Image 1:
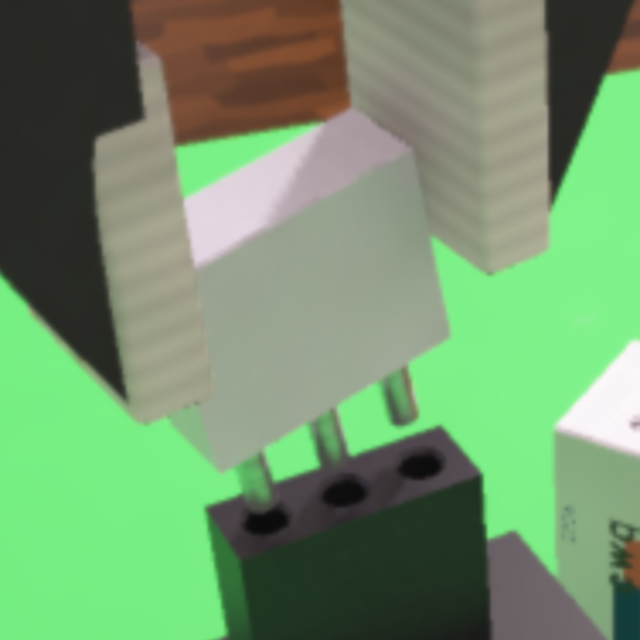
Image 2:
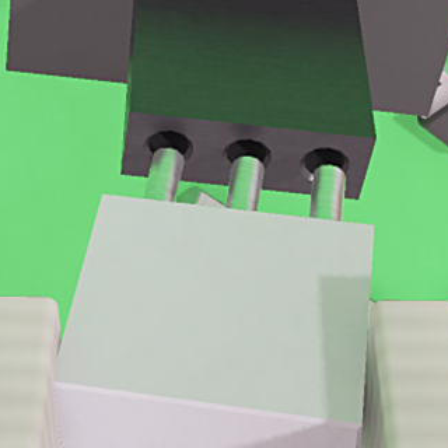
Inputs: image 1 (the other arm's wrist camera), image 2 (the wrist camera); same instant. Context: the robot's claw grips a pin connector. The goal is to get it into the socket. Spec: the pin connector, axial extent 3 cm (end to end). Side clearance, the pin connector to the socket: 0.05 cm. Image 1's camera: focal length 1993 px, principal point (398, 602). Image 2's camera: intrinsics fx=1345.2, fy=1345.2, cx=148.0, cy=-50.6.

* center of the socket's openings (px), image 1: (343, 490)
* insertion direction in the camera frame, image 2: [0.04, -0.59, 0.81]
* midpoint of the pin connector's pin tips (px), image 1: (333, 457)
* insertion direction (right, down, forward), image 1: [0.07, 0.74, 0.67]

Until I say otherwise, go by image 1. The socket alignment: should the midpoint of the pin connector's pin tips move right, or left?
right
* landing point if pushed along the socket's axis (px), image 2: (247, 146)

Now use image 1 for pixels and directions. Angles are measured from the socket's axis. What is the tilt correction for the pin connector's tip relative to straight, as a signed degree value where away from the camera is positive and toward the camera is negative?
-5°

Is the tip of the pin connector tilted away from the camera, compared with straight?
Yes
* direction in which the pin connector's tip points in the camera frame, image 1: [0.18, 0.66, 0.73]
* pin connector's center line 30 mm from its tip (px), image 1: (259, 197)
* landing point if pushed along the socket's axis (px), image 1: (336, 482)

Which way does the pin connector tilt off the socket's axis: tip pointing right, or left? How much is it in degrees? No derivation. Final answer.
right, 7 degrees

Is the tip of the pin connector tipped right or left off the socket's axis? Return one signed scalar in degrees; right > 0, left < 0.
7
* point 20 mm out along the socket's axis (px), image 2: (251, 316)
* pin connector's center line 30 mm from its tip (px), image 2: (203, 433)

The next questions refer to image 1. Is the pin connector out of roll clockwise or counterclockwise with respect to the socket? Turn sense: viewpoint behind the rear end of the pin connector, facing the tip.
counterclockwise

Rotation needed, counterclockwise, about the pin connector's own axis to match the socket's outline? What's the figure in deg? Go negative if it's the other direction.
-8

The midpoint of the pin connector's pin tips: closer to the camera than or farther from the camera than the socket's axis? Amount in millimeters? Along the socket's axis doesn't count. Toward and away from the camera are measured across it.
farther, 1.3 mm

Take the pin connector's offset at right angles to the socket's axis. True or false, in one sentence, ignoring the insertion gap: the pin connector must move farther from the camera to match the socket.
False, it must not move farther from the camera.
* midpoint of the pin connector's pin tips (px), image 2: (248, 168)
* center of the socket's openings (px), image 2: (246, 157)
